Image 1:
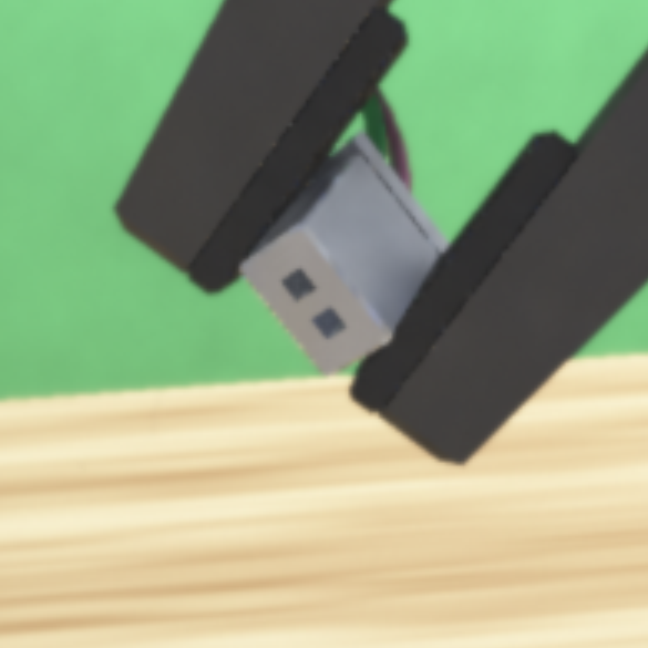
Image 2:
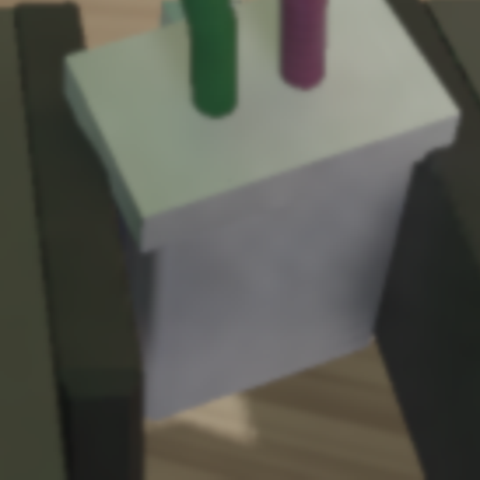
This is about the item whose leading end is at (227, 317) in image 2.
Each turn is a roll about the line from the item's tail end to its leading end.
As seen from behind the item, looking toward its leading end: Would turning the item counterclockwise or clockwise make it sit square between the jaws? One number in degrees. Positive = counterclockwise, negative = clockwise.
-18

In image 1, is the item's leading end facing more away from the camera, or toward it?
toward

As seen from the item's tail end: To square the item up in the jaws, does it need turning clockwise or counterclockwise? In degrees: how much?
clockwise, 18°
